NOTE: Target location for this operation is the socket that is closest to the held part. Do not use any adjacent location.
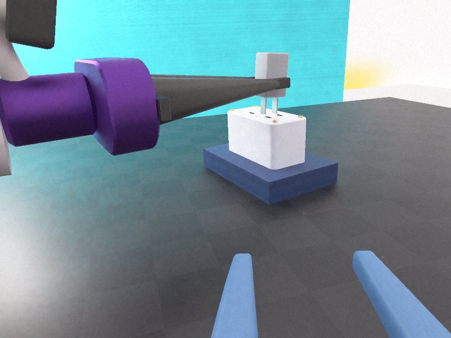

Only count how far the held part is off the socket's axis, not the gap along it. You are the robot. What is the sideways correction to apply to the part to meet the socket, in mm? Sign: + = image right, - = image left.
+4.6 mm
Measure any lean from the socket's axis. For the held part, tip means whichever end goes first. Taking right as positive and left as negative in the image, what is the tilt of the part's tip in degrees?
-4°
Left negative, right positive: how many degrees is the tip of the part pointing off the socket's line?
-4°
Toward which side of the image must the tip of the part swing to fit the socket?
Right
